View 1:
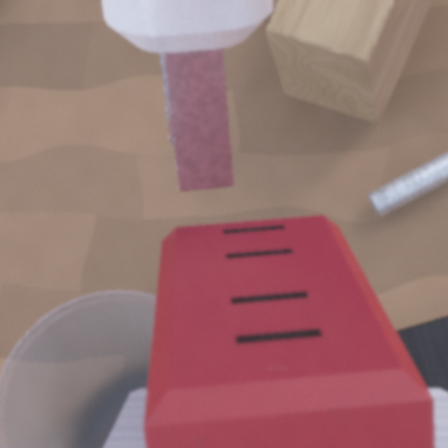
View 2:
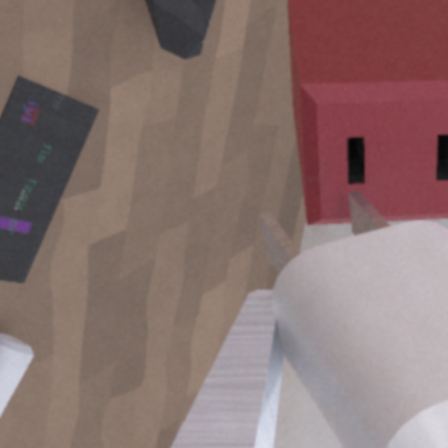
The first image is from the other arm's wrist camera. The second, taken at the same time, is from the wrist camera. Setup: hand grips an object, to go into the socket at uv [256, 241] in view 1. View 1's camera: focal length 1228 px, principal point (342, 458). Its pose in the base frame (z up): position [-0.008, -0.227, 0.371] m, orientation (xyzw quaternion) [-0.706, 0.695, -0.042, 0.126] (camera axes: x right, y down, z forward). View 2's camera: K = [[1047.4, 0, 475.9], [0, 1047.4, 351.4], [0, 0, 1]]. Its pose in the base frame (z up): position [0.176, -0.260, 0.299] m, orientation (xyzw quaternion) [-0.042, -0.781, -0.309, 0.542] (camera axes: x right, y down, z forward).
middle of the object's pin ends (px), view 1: (200, 163)
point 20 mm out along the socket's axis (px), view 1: (240, 54)
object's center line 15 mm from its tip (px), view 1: (188, 40)
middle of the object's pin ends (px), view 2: (311, 221)
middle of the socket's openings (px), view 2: (401, 159)
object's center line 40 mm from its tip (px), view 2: (439, 385)
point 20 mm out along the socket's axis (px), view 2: (421, 229)
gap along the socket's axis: 7 mm
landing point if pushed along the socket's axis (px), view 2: (308, 197)
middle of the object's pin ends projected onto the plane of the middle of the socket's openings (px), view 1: (206, 221)
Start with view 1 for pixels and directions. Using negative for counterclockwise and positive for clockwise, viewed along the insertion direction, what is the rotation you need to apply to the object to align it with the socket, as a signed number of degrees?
+4°
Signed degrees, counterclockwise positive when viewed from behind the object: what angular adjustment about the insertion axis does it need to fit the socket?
-4
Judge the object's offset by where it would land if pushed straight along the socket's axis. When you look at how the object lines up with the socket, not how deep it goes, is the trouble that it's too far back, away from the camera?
Yes
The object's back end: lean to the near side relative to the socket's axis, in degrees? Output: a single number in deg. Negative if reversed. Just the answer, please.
17
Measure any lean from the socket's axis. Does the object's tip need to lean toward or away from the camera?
It needs to lean toward the camera.
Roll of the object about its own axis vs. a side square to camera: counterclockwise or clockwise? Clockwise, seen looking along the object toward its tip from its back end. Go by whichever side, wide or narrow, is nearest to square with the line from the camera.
counterclockwise
